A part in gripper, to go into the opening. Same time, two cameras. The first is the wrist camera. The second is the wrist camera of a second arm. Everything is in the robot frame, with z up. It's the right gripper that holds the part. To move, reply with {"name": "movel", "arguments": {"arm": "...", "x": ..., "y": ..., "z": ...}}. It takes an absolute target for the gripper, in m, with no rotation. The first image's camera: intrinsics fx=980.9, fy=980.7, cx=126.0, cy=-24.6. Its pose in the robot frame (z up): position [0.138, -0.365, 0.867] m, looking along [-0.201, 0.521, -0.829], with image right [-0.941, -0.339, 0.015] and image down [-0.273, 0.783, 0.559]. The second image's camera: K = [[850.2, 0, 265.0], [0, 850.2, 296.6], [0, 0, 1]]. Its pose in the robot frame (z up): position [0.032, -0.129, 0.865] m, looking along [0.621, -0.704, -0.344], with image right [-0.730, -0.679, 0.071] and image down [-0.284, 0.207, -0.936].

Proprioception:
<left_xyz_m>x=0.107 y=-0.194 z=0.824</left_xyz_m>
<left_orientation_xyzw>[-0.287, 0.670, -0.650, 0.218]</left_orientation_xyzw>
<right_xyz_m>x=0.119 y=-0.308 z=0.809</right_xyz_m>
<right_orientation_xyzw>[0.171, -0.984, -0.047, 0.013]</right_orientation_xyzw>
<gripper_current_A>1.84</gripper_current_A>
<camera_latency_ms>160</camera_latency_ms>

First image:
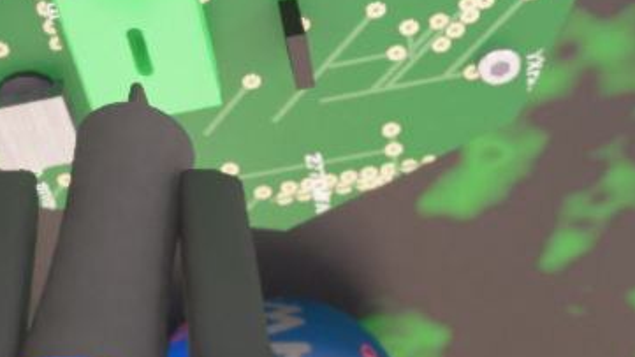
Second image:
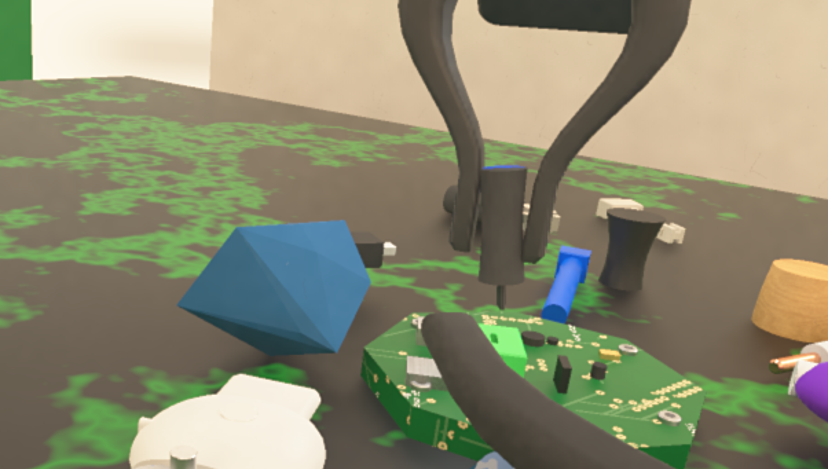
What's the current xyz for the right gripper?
x=0.119 y=-0.308 z=0.809

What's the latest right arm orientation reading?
[0.171, -0.984, -0.047, 0.013]

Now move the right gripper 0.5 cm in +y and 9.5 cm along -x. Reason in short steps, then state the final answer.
Now at x=0.119 y=-0.308 z=0.809
Move by x=-0.095 y=0.005 z=0.000
x: 0.119 - 0.095 = 0.024
y: -0.308 + 0.005 = -0.303
z: 0.809 + 0.000 = 0.809
=> {"name": "movel", "arguments": {"arm": "right", "x": 0.024, "y": -0.303, "z": 0.809}}
